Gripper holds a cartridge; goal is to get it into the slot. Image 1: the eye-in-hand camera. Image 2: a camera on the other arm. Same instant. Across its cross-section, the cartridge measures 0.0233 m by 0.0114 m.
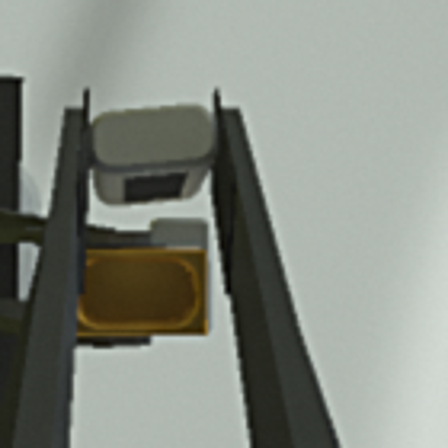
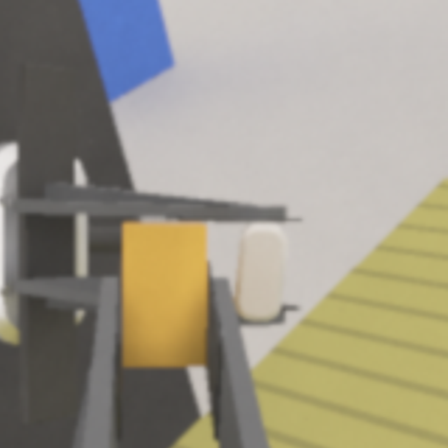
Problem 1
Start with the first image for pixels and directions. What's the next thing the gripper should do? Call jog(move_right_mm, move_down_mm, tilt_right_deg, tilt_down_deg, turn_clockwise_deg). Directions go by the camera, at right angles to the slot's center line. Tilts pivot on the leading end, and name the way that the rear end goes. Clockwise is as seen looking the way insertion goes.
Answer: jog(-2.4, 23.8, 0, 7, 6)
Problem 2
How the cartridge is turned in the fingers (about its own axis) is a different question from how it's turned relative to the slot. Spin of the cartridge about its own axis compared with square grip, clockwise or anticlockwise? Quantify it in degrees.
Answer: Anticlockwise, 5.5°
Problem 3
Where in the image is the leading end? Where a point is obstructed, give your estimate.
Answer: (147, 178)
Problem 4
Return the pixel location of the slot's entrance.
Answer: (136, 293)
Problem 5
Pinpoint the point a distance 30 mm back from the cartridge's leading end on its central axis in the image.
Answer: (151, 147)
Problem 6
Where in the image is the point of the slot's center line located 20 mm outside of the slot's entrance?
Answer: (137, 299)
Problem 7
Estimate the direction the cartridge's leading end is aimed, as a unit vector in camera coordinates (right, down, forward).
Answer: [-0.01, 0.29, 0.96]
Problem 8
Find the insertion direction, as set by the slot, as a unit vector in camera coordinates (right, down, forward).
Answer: [0.00, 0.17, 0.99]
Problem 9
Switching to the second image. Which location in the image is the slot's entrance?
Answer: (161, 283)
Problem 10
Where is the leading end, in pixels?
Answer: (260, 273)
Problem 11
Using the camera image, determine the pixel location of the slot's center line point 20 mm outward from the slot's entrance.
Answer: (159, 275)
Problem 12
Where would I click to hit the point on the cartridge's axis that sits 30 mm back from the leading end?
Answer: (259, 263)
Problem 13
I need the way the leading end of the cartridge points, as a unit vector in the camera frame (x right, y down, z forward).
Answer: [-0.13, 0.07, -0.99]
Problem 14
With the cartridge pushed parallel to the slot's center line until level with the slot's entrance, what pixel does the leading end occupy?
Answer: (261, 273)
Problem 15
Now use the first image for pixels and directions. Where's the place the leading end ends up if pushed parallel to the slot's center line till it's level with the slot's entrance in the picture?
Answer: (147, 178)
